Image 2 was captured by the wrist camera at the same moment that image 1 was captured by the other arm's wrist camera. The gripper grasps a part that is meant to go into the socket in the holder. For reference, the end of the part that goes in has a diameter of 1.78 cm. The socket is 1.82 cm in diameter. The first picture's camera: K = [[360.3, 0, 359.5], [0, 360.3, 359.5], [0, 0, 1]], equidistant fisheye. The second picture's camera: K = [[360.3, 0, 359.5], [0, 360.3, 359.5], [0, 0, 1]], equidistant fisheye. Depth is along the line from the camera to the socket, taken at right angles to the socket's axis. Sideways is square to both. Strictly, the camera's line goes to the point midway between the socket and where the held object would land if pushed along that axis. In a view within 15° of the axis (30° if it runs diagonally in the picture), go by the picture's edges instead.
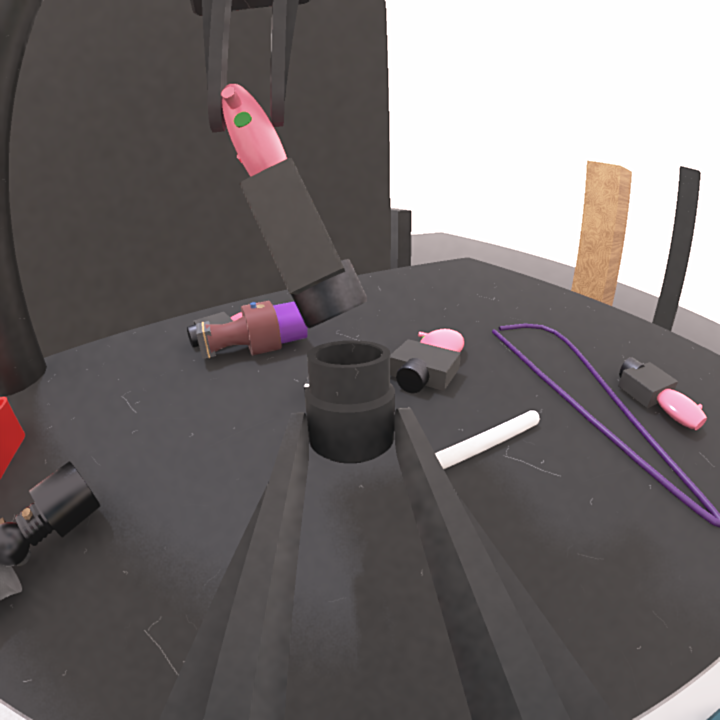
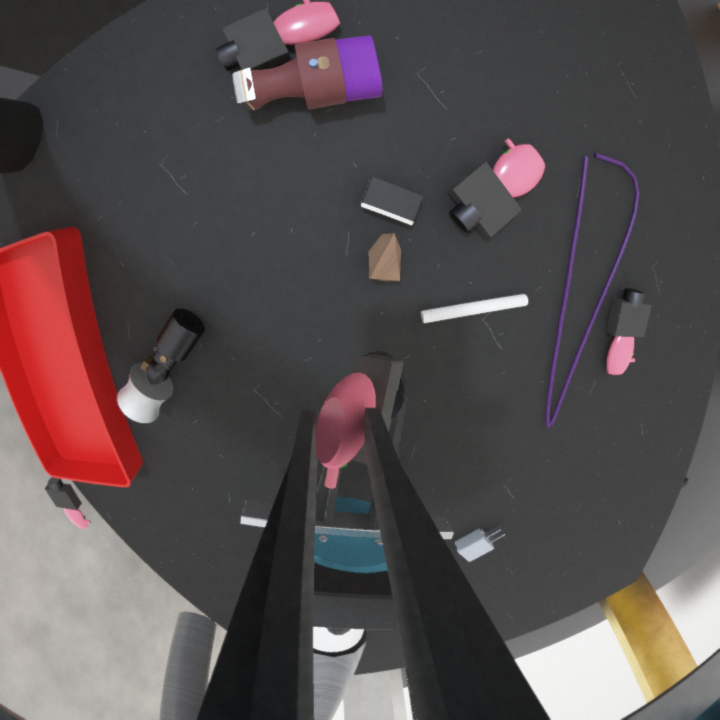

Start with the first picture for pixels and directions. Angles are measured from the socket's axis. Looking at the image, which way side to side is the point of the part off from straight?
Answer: Right
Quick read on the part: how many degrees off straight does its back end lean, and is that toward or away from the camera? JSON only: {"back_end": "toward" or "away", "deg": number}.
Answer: {"back_end": "away", "deg": 11}
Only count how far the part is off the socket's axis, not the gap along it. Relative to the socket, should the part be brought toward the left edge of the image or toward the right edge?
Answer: It should be brought toward the right edge.
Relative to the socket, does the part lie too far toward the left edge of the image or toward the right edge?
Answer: It lies too far toward the left edge.
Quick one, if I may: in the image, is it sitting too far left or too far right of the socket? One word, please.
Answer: left
